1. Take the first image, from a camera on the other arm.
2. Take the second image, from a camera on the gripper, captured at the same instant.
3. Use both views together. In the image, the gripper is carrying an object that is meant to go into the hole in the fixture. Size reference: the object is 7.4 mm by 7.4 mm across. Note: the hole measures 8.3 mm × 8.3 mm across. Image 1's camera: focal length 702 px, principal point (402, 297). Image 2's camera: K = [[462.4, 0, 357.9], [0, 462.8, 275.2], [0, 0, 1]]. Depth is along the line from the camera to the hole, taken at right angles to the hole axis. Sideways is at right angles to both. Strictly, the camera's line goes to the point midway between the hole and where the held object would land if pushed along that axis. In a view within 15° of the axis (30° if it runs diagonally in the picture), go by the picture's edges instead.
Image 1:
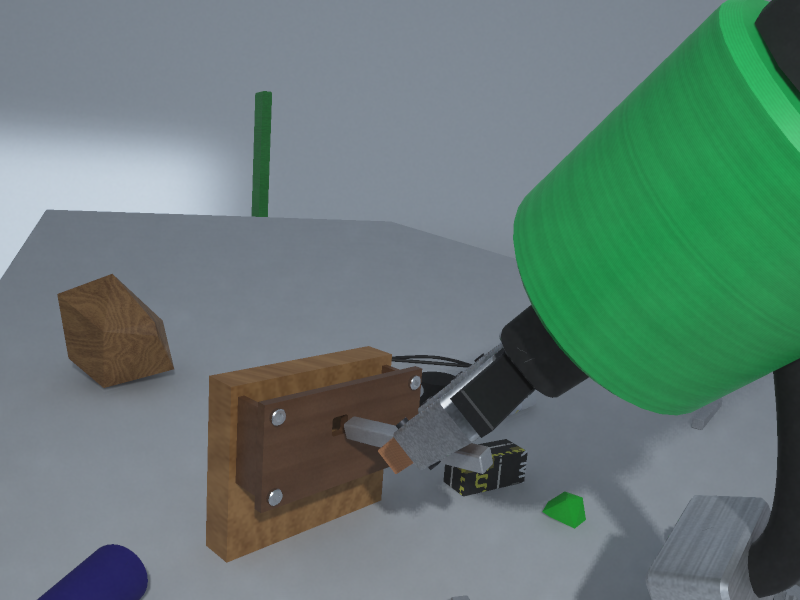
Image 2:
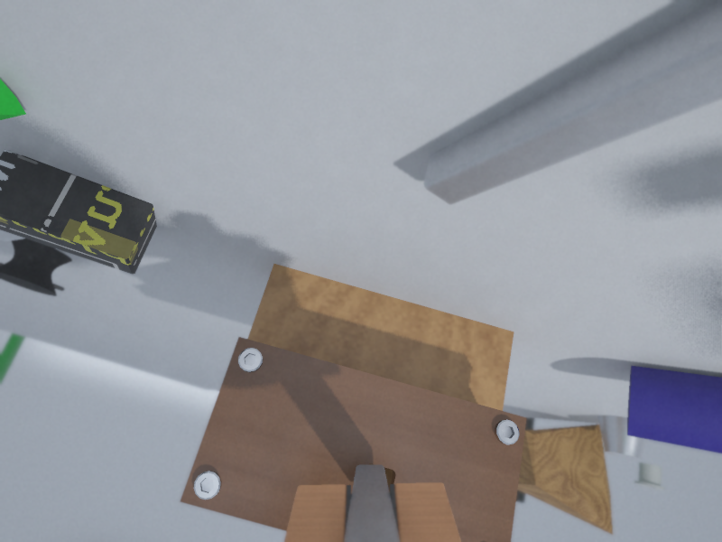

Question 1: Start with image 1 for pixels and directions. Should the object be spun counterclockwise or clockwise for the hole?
Clockwise

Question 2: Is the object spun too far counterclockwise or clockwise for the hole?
Counterclockwise

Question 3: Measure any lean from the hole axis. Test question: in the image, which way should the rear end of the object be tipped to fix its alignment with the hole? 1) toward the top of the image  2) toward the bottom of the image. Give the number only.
2

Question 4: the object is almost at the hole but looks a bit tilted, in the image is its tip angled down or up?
its tip is angled down.

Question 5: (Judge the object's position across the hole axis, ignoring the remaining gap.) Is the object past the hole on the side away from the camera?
Yes

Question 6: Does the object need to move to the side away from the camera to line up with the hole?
No

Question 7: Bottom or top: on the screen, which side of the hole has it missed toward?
top

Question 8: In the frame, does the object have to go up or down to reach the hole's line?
It has to go down in the frame.

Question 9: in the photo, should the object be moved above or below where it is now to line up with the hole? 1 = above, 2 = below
2
